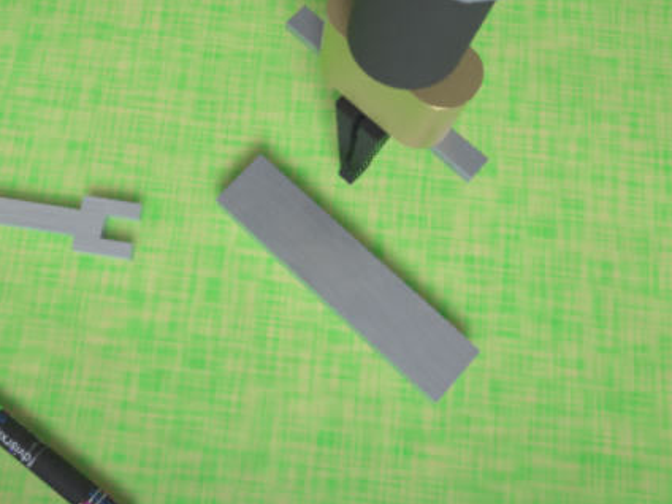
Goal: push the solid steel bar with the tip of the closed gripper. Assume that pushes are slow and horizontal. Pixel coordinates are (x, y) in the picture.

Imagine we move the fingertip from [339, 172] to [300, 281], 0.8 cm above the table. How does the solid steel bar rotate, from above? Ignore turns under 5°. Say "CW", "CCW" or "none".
CCW
